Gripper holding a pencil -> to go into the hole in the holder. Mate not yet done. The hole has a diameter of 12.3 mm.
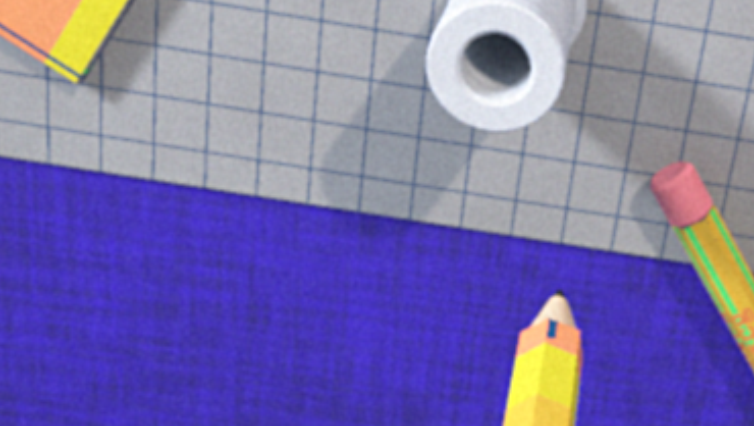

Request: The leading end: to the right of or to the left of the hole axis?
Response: right

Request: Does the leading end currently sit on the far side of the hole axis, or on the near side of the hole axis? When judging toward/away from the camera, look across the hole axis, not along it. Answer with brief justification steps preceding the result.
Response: Leading end at (559, 291), hole at (495, 68)
Gap along the axis ≈ 26.2 mm
Pushed straight in, it lands at (568, 220)
Its miss has a component of 133.6 px to the far side
Scale that way ≈ 5.25 px/mm
Offset = 133.6 / 5.25 = 25.4 mm
Answer: far side

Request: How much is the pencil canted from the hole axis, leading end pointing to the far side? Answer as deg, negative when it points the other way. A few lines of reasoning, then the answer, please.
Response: Leading end at (559, 291)
30 mm back along its center line: (542, 411)
If it were straight, that would be at (546, 396)
The difference has a component of 16.0 px to the far side
At about 6.02 px/mm, that's 16.0 / 6.02 = 2.7 mm
Its back end leans asin(2.7 / 30) = 5° that way, so its leading end points to the near side
Answer: -5

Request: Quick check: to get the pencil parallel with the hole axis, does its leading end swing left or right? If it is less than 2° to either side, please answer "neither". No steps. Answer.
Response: neither

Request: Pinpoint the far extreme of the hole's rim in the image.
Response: (489, 101)

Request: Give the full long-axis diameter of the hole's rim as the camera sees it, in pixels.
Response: 72 px

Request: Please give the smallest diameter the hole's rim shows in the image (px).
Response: 67 px

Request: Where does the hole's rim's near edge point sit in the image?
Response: (501, 35)
